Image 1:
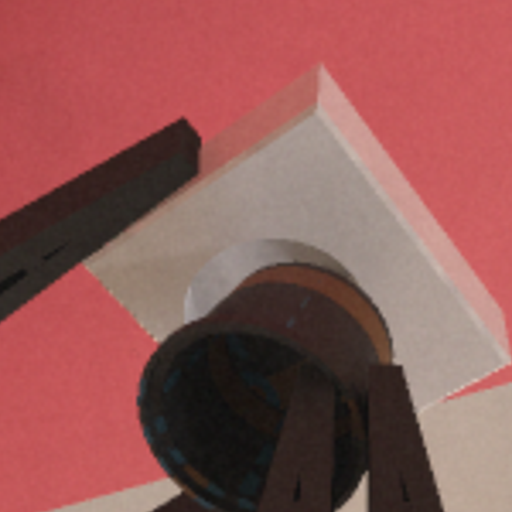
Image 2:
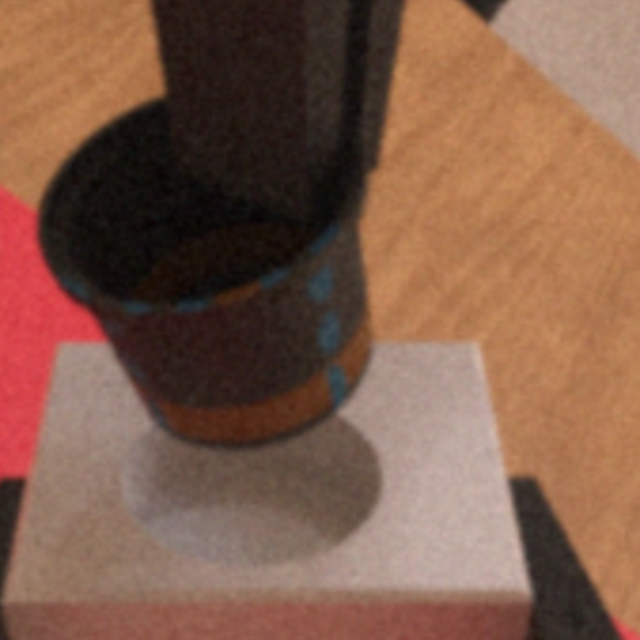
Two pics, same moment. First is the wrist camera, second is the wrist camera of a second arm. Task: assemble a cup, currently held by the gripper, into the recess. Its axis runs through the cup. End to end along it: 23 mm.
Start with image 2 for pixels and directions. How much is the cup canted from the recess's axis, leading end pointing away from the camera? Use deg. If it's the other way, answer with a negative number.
+11

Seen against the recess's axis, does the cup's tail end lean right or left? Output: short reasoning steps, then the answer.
Leading end at (253, 354)
20 mm back along its center line: (206, 215)
If it were straight, that would be at (251, 186)
The difference has a component of 45.0 px left
At about 10.45 px/mm, that's 45.0 / 10.45 = 4.3 mm
Its tail end leans asin(4.3 / 20) = 12° that way, so its leading end points right
So: left

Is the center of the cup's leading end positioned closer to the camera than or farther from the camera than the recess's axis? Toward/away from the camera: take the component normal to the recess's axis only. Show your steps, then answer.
Image 2: leading end at (253, 354), recess at (252, 474)
Image 1: leading end at (306, 344), recess at (276, 320)
Let g be the gap along the axis, d the offset away from image 2's camera, and s the offset to the right in image 2
s ≈ 0.3 mm
In image 2 it looks 12.9 mm out along the axis: 0.75 g + 0.66 d = 12.9
In image 1 it looks 2.9 mm out along the axis: 0.54 g - 0.57 d + 0.62 s = 2.9
Solving: g = 11.7 mm, d = 6.3 mm
So: farther
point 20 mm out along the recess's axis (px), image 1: (268, 396)
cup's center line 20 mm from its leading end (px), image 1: (258, 416)
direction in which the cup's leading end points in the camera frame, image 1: [0.30, -0.51, 0.80]
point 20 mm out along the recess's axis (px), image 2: (250, 323)
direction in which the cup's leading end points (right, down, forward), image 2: [0.21, 0.56, 0.80]
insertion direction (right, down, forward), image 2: [0.00, 0.73, 0.68]
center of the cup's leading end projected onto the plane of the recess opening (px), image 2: (253, 438)
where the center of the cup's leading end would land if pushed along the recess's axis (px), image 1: (309, 301)

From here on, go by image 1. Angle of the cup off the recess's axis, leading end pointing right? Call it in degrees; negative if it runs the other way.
+17

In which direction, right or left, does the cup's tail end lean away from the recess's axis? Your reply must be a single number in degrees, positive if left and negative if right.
+17

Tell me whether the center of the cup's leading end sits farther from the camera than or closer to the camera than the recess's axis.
closer
